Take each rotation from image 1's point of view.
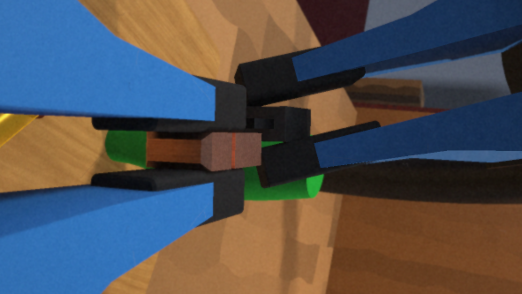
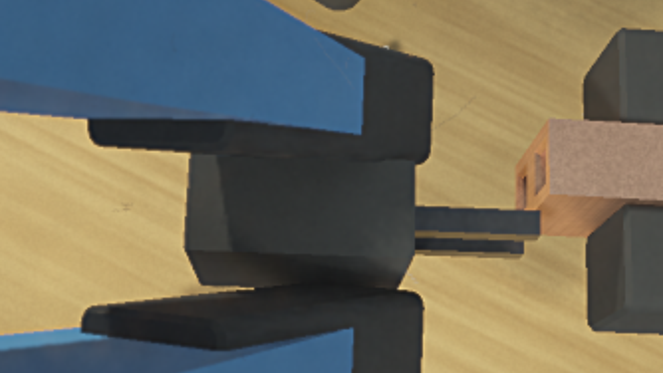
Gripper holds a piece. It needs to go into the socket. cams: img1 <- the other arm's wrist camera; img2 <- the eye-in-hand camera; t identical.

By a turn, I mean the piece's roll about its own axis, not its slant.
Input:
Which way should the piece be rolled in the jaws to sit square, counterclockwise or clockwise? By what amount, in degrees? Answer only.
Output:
Counterclockwise, 16°
